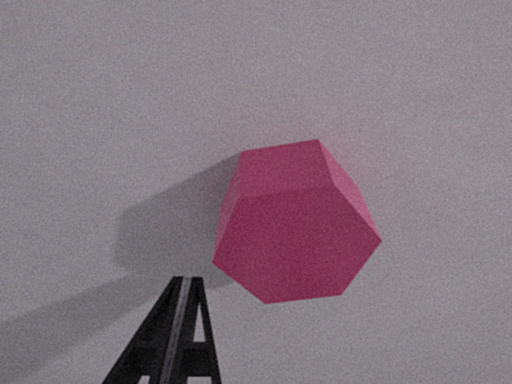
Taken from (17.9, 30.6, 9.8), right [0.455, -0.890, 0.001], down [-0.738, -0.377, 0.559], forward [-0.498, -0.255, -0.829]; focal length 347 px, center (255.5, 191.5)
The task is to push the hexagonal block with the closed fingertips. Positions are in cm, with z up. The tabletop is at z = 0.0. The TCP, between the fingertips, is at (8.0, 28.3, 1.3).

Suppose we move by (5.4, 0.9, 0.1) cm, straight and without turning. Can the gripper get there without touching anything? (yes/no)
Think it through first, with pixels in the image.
Path of the gripper's tip: (189, 286) to (226, 162)
Height above the table: 1.3 cm to 1.4 cm
After 1.8 cm, a finger hits the hexagonal block at (220, 269).
Answer: no
